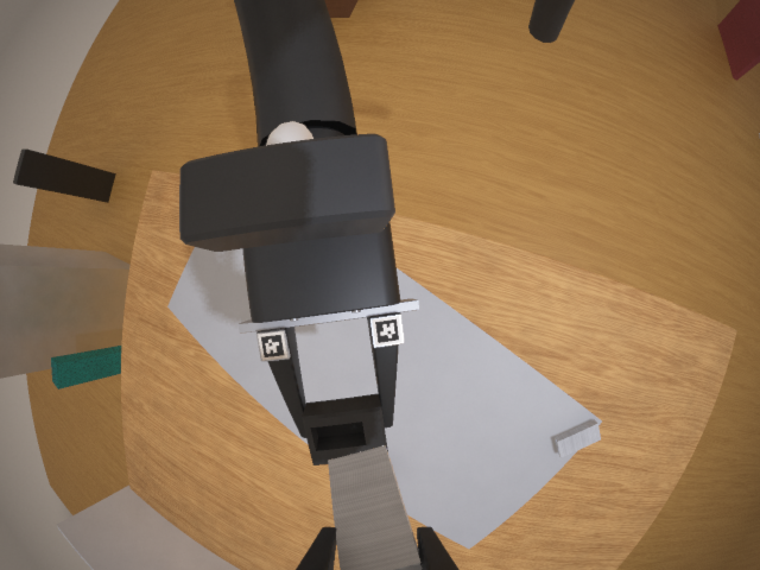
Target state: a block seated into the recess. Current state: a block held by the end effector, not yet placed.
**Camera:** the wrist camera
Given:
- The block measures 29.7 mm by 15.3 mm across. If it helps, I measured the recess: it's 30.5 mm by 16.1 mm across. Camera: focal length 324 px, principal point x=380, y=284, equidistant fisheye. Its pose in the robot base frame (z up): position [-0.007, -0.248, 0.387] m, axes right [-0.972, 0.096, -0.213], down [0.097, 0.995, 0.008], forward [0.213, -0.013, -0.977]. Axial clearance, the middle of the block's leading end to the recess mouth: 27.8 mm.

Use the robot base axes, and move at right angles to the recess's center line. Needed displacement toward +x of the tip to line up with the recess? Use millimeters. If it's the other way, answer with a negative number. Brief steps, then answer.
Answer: Move to the right ≈ -11.8 mm, along [-0.95, 0.12, -0.30]
Move away from the viewer ≈ -0.5 mm, along [0.12, 0.99, 0.02]
x: -11.8 × -0.95 + -0.5 × 0.12 = 11.2 mm
So: 11.2
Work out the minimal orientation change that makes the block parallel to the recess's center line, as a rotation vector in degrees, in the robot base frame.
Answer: [18, 4, 6]
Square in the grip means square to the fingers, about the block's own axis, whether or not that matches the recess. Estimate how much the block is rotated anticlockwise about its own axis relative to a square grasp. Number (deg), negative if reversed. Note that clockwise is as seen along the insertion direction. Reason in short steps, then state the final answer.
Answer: Across its tip, its midline runs from x=333, y=468 to x=387, y=453
Square in the fingers, that would run from x=332, y=464 to x=388, y=457
So it's rolled about 14° anticlockwise
So: 14
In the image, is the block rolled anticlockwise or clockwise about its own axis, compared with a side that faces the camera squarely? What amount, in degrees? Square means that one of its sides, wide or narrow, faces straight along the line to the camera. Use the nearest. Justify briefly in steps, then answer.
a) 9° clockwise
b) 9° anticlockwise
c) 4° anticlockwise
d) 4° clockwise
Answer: Across its tip, its midline runs from x=333, y=468 to x=387, y=453
Square to the camera, that would run from x=332, y=465 to x=388, y=456
So it's rolled about 9° anticlockwise
So: b
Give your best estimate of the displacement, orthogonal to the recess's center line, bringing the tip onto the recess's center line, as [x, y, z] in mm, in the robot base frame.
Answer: [11.1, -1.9, 3.5]
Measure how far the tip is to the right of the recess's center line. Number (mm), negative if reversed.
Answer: 11.8
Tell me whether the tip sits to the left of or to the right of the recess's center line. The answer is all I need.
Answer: Right
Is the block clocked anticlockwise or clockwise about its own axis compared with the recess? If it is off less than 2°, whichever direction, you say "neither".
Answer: Anticlockwise
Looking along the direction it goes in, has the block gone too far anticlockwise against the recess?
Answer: Yes
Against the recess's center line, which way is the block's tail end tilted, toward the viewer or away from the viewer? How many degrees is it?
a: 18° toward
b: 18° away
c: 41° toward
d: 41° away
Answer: b
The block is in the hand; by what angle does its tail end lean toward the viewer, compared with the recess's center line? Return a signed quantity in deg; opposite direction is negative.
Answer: -18
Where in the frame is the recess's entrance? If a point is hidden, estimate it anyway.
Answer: x=338, y=436
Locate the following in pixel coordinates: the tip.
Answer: x=360, y=461
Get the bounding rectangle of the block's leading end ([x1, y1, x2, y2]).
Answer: [329, 445, 390, 475]
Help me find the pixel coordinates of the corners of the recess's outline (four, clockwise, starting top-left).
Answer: x=310, y=427, x=362, y=421, x=366, y=445, x=315, y=451
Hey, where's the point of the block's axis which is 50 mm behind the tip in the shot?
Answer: x=378, y=545
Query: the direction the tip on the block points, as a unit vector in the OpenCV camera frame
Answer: [-0.18, -0.31, 0.93]
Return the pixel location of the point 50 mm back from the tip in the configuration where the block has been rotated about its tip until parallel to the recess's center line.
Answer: x=365, y=524
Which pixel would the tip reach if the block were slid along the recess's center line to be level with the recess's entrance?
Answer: x=358, y=437
